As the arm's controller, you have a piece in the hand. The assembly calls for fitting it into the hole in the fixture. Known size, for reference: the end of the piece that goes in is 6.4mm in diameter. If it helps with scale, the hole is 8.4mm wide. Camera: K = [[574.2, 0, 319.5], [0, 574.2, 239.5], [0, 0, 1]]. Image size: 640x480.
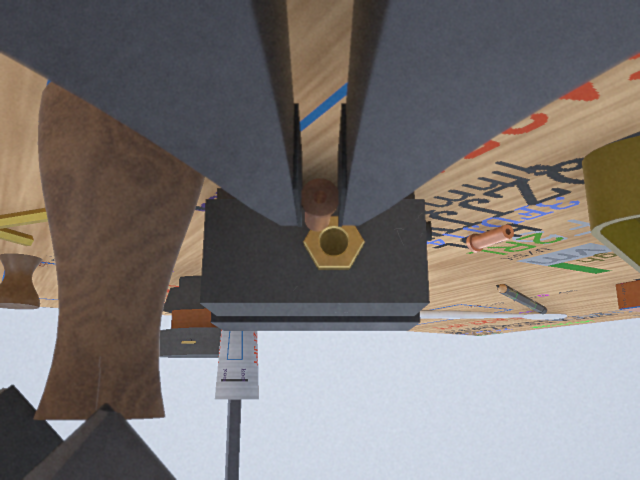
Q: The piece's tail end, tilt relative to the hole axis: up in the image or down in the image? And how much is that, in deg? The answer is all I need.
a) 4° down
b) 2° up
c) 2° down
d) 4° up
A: a

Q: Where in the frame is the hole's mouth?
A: (333, 241)

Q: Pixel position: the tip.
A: (317, 219)

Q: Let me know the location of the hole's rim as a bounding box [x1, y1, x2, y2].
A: [319, 227, 348, 255]

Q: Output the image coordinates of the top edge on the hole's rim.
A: (333, 227)

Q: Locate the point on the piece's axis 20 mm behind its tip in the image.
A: (319, 199)

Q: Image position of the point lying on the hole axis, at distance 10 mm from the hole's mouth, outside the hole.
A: (334, 232)

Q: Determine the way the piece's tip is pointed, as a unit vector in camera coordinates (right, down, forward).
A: [-0.03, 0.18, 0.98]

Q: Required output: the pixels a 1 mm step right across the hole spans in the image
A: 3.4

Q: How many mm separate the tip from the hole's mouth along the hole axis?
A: Unclear from nearly end-on: probably 16 to 33 mm. A look from the side would settle it.

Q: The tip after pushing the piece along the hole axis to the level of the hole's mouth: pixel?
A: (317, 239)

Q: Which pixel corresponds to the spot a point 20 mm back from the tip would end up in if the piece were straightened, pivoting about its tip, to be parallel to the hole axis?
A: (316, 193)

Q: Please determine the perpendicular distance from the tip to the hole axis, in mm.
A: 4.8 mm
